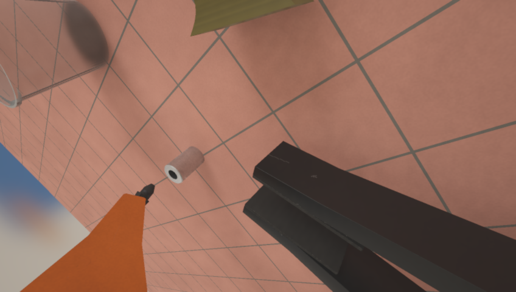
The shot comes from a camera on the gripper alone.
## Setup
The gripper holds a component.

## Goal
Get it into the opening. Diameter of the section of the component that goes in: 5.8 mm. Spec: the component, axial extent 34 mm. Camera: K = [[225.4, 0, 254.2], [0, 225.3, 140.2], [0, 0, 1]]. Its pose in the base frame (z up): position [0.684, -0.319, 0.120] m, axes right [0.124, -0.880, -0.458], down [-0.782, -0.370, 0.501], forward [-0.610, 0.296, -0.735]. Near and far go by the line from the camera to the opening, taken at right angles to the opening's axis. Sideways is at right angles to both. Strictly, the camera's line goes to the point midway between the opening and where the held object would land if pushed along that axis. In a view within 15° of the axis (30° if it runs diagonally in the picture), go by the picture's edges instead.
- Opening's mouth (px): [172, 174]
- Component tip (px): [153, 184]
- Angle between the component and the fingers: 23 degrees
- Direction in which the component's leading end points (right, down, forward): [0.41, -0.70, 0.59]
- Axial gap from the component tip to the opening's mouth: 12 mm
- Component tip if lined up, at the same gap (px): [157, 187]
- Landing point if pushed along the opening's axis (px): [168, 172]
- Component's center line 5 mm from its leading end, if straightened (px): [145, 191]
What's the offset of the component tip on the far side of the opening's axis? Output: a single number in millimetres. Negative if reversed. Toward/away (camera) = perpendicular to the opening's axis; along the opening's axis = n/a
+1
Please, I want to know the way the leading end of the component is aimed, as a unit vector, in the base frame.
[0.24, 0.07, -0.97]
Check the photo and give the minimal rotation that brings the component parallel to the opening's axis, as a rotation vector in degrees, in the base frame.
[-4, 14, 0]
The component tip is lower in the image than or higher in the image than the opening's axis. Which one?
Higher
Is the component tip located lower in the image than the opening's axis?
No
